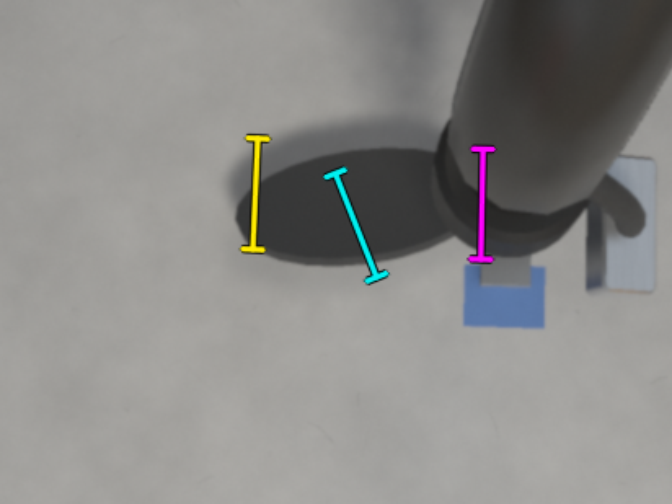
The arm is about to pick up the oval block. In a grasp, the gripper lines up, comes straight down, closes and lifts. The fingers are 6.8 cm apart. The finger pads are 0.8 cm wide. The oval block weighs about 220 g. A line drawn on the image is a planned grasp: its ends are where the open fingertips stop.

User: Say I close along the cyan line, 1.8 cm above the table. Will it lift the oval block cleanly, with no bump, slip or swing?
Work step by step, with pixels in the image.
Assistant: Open fingertips: (335, 173) and (376, 277)
Way in: a finger hits the oval block at (329, 169).
Answer: No.
